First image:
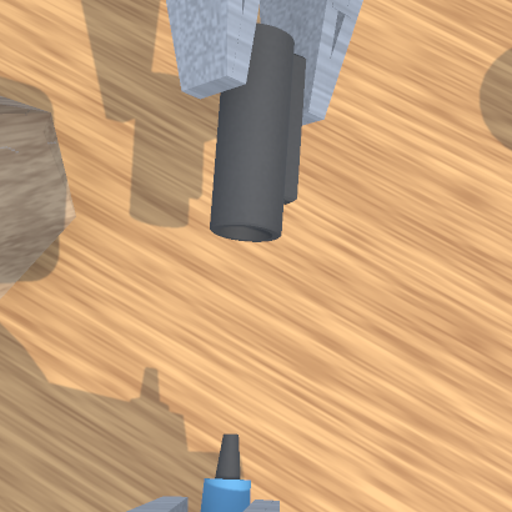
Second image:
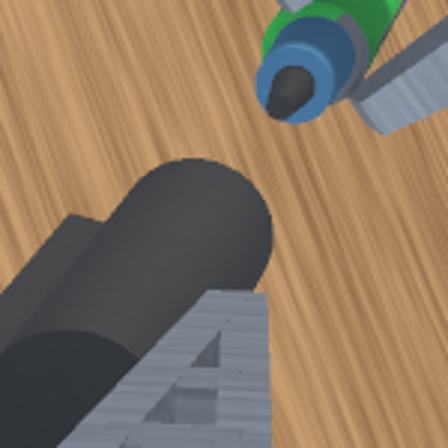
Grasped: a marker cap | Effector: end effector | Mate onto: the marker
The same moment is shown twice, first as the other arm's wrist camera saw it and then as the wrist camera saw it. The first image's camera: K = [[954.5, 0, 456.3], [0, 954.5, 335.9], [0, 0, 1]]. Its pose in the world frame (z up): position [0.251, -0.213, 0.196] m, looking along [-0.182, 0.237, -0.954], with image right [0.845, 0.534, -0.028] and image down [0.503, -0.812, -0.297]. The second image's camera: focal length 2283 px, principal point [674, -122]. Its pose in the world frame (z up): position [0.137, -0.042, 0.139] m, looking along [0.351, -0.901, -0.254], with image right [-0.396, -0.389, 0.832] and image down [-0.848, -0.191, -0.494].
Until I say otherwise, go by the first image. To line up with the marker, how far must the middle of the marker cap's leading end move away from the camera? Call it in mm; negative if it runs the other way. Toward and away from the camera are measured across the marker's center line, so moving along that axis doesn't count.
0.0

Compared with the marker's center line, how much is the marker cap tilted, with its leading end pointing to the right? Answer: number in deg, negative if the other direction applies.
0.0

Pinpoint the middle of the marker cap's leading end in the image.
[245, 233]

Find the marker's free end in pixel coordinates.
[231, 434]

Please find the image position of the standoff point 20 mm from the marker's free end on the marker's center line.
[240, 306]

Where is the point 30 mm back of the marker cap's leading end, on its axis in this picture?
[258, 56]

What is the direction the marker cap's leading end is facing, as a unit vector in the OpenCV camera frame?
[-0.04, 0.99, -0.15]

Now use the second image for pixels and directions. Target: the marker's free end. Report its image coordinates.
[279, 107]

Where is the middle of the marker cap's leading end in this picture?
[197, 231]

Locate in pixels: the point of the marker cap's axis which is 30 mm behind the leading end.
[85, 400]

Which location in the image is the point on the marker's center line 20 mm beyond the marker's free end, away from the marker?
[231, 180]

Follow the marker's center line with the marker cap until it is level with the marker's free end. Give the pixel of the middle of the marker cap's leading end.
[279, 107]

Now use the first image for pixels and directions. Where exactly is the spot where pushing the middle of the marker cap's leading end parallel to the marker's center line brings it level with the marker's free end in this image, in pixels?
[231, 434]

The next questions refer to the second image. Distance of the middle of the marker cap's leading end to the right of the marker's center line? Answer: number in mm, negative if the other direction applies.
0.0
